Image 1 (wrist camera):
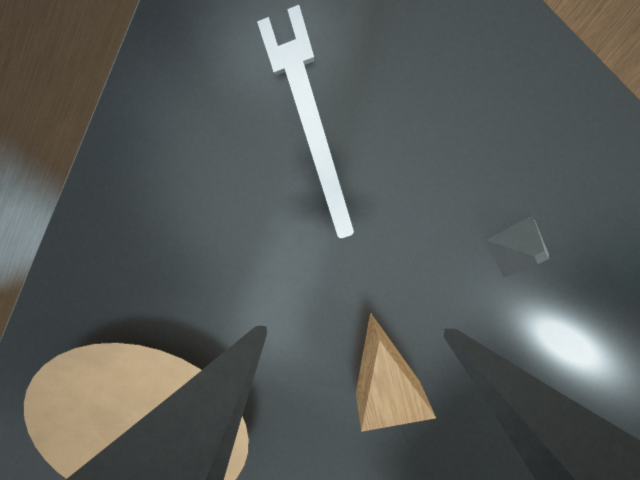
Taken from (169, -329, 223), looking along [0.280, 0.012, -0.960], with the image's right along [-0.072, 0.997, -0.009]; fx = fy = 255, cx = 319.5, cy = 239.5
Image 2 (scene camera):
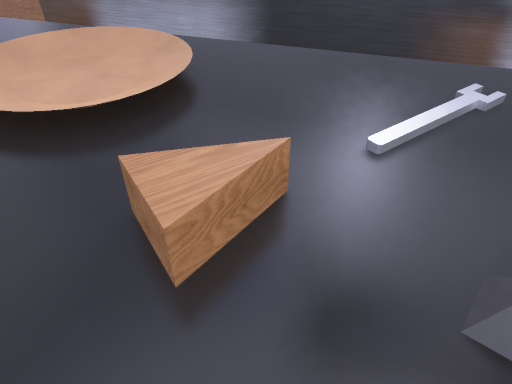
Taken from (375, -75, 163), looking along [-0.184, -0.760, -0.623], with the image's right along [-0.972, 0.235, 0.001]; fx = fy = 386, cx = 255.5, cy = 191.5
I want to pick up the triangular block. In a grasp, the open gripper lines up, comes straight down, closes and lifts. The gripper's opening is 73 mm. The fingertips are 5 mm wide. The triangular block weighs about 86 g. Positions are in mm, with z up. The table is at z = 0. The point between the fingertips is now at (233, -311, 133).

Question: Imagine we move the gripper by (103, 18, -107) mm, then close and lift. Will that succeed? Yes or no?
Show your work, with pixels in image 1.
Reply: Open fingertips: (308, 354) and (387, 355)
Their height above the table: 26 mm
Way in: a finger hits the triangular block at (395, 366).
Answer: No

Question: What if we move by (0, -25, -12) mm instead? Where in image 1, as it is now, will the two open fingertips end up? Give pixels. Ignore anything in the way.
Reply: (218, 309) and (377, 311)

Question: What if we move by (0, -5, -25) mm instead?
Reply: (266, 298) and (411, 300)
